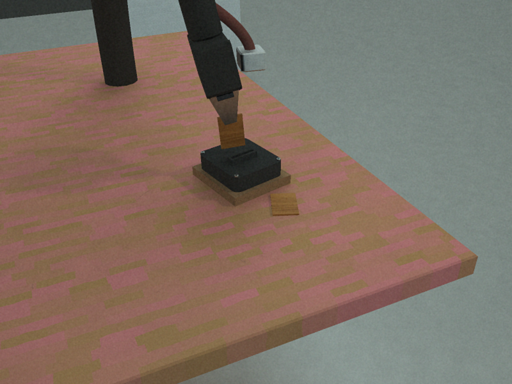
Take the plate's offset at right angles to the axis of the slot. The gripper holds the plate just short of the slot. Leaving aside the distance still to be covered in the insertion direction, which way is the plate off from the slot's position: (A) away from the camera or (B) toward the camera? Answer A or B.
A

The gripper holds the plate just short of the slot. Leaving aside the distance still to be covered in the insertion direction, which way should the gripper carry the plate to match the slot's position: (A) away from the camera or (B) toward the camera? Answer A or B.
B

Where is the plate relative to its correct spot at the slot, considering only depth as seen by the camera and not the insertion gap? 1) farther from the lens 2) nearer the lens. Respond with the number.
1

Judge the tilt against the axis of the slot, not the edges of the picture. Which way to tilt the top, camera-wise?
Away from the camera.

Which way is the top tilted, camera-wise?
Toward the camera.

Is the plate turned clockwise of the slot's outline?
Yes.

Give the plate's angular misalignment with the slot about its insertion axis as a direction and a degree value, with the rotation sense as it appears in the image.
clockwise 26 deg

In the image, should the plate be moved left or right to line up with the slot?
Right

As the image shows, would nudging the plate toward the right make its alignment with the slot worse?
No
